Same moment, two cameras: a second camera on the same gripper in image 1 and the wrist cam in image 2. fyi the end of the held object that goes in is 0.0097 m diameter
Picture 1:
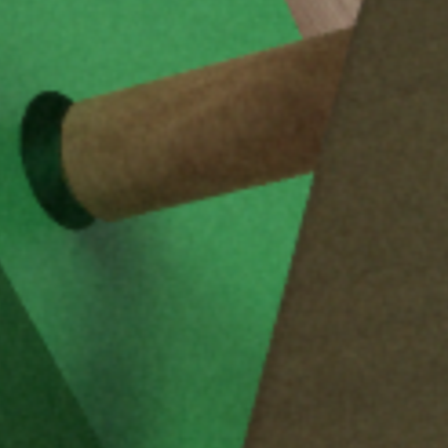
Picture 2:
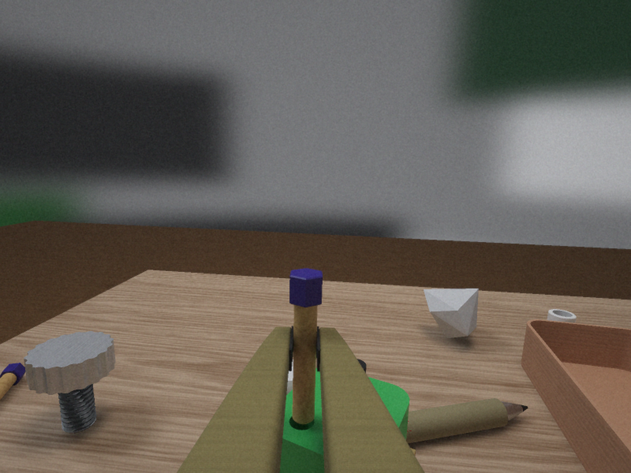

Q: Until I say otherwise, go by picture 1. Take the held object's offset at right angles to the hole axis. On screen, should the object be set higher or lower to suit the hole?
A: higher
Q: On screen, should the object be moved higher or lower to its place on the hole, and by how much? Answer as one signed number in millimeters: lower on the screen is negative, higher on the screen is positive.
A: +0.7 mm
